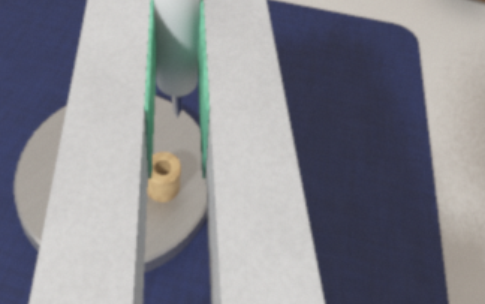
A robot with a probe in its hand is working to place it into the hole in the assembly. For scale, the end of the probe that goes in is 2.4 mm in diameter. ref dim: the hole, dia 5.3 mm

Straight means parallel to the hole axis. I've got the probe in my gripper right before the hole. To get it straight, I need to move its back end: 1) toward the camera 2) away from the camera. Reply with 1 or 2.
2

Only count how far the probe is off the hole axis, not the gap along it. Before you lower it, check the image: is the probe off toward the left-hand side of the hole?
No

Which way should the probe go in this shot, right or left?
It should go left.

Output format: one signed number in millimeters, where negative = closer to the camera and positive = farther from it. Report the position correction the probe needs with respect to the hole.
9
